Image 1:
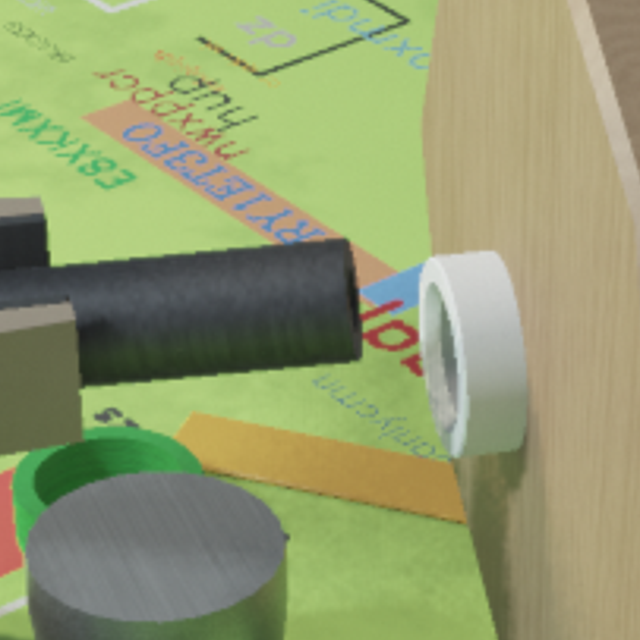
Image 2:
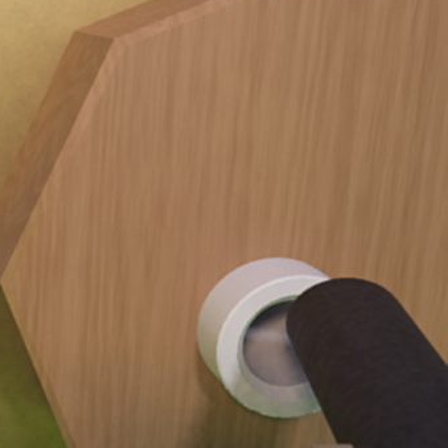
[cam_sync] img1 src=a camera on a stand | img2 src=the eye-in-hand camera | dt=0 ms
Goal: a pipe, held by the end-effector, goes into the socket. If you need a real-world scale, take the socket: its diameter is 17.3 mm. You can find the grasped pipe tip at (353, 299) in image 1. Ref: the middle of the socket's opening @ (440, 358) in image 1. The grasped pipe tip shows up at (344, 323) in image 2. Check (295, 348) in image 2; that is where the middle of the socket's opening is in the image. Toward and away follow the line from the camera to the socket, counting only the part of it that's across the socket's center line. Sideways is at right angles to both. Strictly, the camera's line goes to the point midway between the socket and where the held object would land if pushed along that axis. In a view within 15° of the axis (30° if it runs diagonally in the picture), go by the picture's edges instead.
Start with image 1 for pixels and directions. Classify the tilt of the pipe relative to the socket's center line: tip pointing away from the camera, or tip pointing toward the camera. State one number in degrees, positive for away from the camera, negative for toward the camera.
-16
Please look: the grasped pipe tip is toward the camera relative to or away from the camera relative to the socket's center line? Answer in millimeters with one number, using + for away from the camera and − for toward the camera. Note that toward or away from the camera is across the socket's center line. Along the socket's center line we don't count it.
-5.7
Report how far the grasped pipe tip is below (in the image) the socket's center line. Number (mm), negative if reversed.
-9.3
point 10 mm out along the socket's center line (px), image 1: (369, 366)
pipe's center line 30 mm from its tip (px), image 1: (134, 320)
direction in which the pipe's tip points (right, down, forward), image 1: [1.00, -0.09, -0.04]
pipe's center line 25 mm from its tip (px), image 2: (410, 434)
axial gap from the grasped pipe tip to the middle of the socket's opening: 12.2 mm
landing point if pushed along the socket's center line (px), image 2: (301, 292)
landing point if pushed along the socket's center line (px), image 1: (441, 290)
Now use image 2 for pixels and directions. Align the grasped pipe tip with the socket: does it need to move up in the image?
no
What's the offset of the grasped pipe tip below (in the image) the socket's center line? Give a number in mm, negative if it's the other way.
-8.4
